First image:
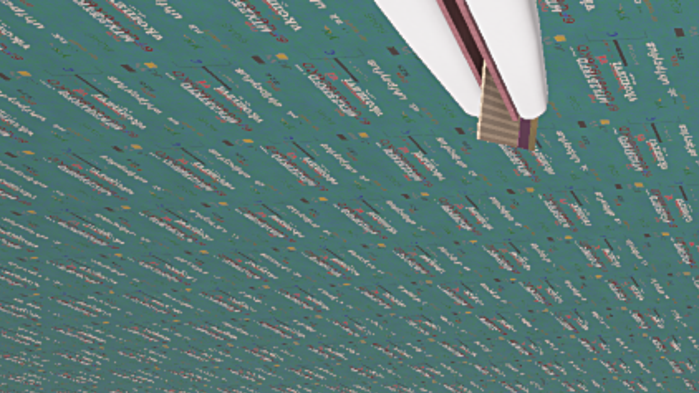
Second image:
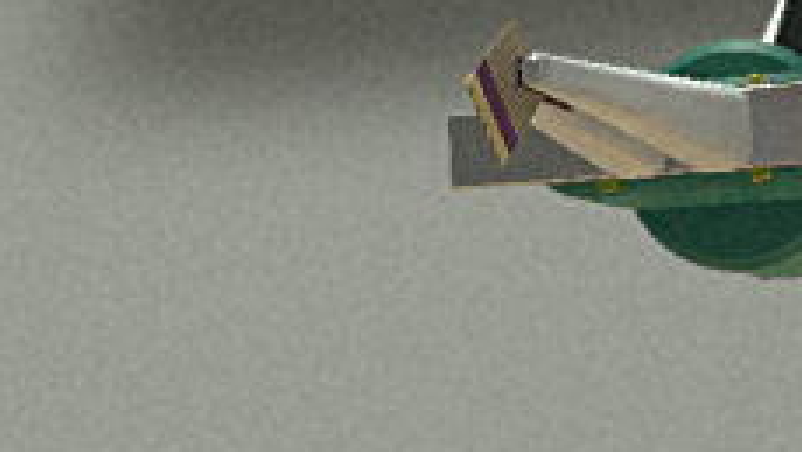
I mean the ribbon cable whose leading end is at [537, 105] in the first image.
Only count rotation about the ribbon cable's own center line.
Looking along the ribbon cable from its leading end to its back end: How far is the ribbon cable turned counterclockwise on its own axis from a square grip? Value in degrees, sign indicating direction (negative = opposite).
10

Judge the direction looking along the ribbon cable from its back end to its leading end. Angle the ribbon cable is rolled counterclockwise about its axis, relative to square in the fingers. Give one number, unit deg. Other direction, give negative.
-10

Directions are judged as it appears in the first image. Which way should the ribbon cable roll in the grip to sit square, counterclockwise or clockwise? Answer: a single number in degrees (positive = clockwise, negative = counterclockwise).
-10

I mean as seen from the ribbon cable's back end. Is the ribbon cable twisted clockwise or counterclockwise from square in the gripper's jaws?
Clockwise
